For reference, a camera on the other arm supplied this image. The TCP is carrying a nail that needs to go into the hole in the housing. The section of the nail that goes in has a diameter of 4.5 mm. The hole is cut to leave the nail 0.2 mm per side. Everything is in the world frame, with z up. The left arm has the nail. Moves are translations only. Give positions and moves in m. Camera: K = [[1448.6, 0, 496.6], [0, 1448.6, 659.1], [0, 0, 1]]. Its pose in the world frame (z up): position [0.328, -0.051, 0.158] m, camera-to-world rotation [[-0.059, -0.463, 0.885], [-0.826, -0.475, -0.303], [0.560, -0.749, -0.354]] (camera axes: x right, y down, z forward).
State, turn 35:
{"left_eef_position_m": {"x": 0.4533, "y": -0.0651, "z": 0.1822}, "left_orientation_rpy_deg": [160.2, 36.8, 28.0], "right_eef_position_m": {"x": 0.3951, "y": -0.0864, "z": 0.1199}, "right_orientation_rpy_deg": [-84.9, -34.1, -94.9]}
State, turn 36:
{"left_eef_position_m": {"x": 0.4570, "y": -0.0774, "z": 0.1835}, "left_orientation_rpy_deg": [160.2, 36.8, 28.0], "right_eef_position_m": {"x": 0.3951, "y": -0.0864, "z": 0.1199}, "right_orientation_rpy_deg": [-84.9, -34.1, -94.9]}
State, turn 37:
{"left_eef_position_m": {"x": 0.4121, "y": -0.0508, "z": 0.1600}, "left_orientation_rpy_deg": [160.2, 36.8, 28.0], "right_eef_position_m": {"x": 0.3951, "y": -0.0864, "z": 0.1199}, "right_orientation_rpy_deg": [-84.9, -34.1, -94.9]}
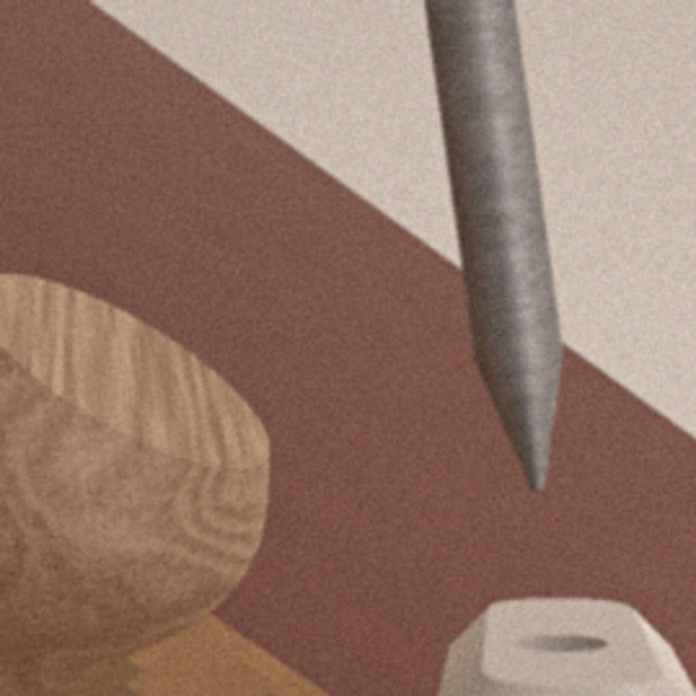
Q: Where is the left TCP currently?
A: {"x": 0.4121, "y": -0.0508, "z": 0.1600}
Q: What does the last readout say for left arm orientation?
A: [160.2, 36.8, 28.0]
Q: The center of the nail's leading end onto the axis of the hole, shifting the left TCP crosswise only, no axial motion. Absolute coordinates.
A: {"x": 0.4133, "y": -0.0522, "z": 0.1605}
